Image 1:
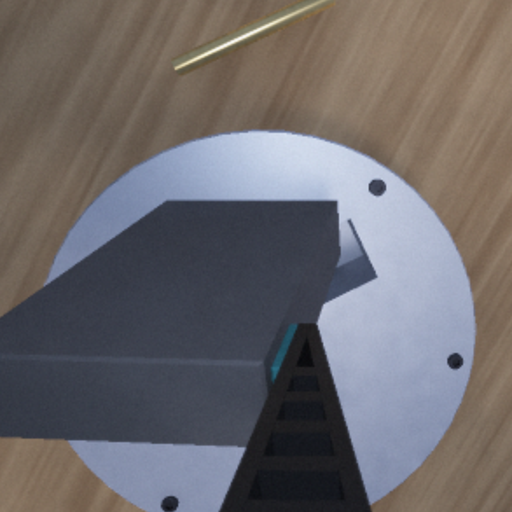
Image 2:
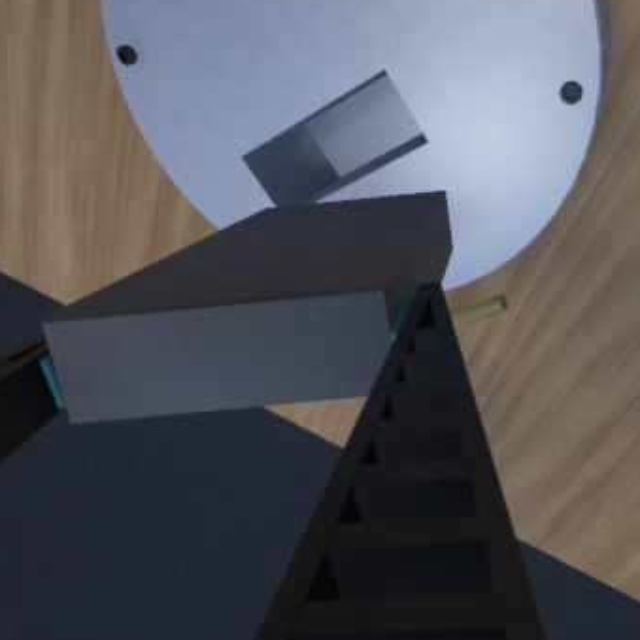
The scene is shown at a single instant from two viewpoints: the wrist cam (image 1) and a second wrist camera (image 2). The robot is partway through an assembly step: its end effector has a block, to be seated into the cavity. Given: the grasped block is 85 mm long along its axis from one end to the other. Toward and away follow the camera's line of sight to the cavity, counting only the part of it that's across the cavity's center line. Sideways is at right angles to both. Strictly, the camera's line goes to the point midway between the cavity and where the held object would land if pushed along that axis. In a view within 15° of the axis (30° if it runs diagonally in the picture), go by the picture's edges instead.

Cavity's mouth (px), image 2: x=330, y=150
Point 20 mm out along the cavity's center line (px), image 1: x=286, y=303
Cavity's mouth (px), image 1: x=286, y=285
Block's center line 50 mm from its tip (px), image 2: x=301, y=283
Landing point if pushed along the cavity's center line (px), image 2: x=371, y=217
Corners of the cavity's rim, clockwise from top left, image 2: x=240, y=157, x=384, y=69, x=428, y=142, x=284, y=218
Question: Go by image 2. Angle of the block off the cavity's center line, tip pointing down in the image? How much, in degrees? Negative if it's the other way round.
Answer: 2.2
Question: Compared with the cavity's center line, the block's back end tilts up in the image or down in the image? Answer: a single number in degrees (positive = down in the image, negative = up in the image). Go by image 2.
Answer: -2.2
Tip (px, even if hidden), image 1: x=255, y=226
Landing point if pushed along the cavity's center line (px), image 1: x=256, y=222
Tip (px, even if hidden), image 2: x=360, y=228
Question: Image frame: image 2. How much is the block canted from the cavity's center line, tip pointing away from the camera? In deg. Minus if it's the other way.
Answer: 17.6
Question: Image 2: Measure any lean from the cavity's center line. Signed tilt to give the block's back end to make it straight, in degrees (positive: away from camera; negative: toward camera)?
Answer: +17.6°
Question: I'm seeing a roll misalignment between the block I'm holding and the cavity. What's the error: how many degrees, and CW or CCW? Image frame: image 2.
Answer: 22.6° CW
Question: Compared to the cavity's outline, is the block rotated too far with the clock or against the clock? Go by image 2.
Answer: with
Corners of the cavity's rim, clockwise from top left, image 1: x=190, y=294, x=350, y=218, x=378, y=277, x=223, y=352
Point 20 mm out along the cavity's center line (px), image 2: x=293, y=173
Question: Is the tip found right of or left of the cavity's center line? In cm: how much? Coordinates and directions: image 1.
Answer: Left, 0.9 cm
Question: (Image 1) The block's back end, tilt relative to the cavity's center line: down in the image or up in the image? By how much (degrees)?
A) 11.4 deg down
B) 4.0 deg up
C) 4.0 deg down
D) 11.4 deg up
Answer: A
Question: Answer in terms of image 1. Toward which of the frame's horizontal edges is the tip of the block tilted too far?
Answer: Toward the top edge
